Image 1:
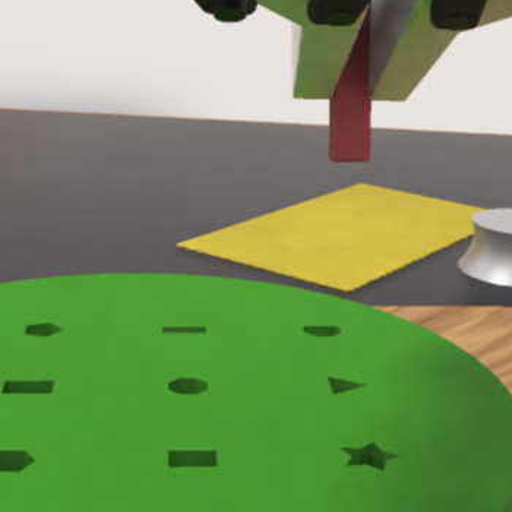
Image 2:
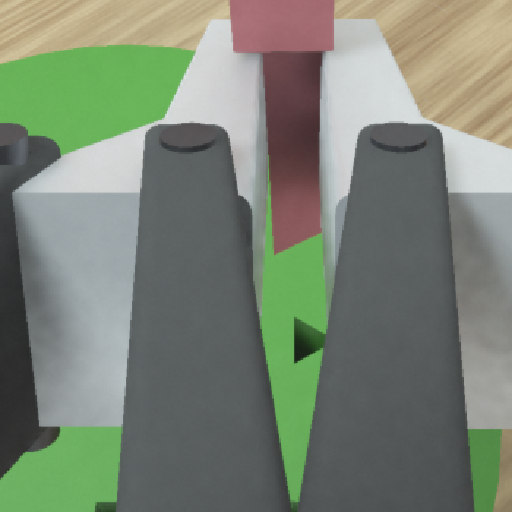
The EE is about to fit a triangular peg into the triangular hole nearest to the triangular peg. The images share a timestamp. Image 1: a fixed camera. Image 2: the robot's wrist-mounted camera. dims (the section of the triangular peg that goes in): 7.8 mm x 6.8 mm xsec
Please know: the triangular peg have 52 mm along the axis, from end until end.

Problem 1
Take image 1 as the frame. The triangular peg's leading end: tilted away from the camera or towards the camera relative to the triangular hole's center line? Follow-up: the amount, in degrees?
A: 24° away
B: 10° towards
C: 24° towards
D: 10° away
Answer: B
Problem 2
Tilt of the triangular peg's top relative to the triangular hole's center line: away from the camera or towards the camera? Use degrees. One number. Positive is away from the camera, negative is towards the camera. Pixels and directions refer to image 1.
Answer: 10
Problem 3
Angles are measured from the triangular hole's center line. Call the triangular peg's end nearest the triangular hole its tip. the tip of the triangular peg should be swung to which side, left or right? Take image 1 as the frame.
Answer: left
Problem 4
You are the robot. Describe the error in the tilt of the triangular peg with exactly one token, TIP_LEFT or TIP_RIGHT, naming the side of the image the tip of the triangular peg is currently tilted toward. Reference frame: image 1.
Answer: TIP_RIGHT
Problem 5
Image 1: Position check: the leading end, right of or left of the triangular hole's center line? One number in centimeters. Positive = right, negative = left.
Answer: -0.23
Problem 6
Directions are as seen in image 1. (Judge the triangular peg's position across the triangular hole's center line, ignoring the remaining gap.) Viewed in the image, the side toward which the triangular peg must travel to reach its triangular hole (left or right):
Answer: Right
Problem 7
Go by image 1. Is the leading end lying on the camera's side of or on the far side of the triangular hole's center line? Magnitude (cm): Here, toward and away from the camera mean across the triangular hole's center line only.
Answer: 0.35 cm to the camera's side
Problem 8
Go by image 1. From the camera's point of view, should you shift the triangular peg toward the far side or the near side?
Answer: The far side
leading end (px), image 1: (344, 161)
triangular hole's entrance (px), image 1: (342, 385)
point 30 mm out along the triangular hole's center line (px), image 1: (352, 234)
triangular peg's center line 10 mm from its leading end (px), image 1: (345, 102)
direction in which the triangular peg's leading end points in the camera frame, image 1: [-0.01, 0.98, 0.20]
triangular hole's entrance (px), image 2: (308, 340)
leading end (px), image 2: (290, 233)
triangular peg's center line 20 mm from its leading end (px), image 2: (287, 129)
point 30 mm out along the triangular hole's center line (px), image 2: (310, 261)
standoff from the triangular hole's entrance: 4.42 cm
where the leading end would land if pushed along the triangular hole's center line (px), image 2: (291, 357)
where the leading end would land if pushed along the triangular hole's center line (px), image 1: (330, 392)
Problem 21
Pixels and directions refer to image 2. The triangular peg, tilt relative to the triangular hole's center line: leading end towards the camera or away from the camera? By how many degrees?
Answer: 10° towards
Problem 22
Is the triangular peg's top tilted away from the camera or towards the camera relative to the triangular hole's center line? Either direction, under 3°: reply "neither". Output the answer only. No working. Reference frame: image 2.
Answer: away
